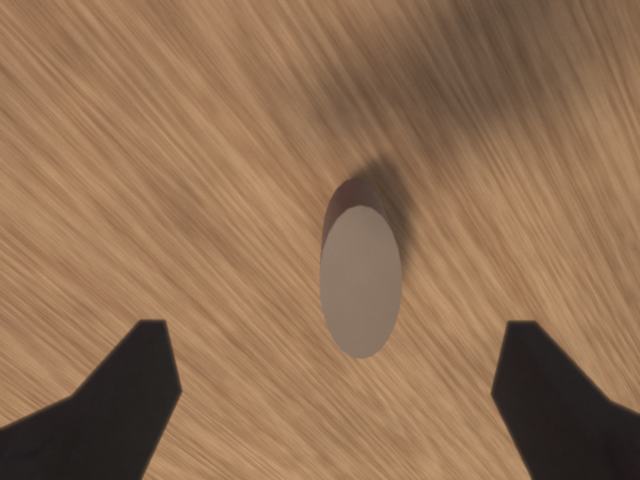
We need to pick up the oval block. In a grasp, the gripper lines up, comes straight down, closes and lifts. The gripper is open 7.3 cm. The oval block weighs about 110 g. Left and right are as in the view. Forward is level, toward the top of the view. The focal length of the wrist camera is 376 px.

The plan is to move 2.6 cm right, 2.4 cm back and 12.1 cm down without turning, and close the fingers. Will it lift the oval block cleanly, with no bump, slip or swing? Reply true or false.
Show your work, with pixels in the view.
Open fingertips: [312, 236] and [447, 235]
Their height above the table: 1.5 cm
Way in: clear.
The fingers overlap it by 3.0 cm from their tips.
Width at the pads: 3.9 cm
Once gripped, the pads press on it head-on.
Weight: about 110 g
Center of mass: [357, 267], 1.5 cm horizontally from the middle of where it's gripped
The pads can hold that.
Answer: true
